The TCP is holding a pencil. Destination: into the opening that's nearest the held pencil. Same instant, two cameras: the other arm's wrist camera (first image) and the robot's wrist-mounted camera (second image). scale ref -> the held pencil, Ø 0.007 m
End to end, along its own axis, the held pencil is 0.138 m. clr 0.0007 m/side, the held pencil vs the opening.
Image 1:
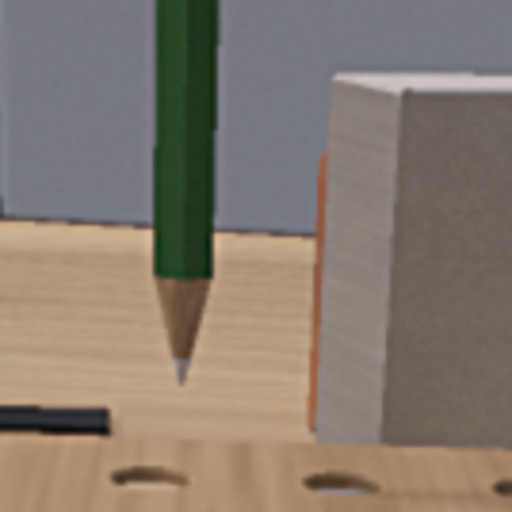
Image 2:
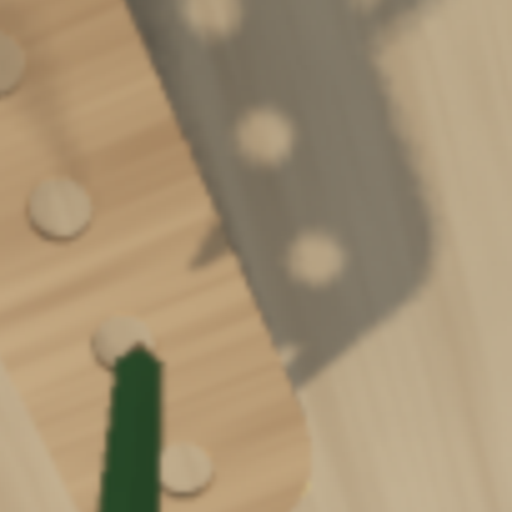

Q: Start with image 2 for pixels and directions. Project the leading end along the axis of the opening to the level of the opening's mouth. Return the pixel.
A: (142, 314)
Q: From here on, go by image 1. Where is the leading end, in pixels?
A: (181, 384)
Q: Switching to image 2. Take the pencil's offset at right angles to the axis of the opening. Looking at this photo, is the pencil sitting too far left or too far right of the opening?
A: It's sitting too far right.
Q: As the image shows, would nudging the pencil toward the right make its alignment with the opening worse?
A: Yes
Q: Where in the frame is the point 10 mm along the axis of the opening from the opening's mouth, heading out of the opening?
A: (121, 371)
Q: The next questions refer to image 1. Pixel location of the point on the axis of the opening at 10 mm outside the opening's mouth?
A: (152, 385)
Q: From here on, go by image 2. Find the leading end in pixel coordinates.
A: (140, 342)
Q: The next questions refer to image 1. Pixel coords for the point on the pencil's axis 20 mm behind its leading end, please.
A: (184, 183)
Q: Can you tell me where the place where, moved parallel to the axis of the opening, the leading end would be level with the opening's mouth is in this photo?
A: (179, 489)
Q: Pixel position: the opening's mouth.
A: (151, 477)
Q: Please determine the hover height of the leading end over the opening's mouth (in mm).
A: 11.2
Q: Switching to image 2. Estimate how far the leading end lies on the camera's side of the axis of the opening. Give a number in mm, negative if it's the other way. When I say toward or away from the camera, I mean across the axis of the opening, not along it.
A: 4.7
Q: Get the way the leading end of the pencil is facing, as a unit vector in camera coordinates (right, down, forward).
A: [0.00, -0.39, 0.92]
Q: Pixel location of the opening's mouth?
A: (124, 344)
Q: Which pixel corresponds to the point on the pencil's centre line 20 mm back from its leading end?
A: (136, 401)
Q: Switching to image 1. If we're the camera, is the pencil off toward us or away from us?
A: toward us
